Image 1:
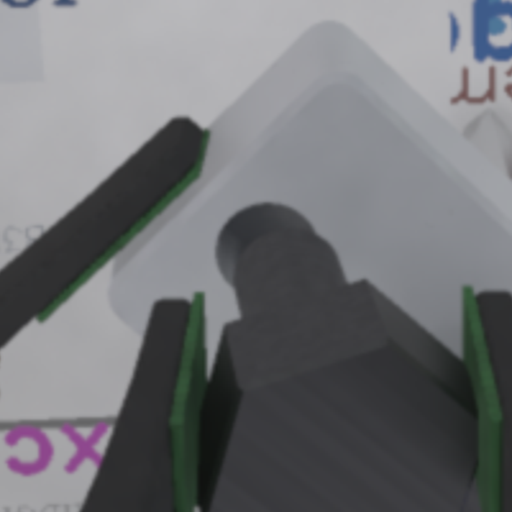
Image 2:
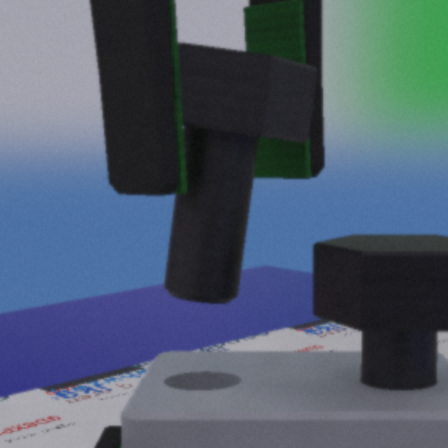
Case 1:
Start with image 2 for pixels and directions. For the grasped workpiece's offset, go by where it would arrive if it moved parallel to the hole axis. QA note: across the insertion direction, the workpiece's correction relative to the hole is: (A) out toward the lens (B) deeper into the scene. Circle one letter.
A

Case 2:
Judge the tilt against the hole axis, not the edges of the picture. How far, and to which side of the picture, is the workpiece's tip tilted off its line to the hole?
8° to the left

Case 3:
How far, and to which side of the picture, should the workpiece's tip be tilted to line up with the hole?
8° to the right
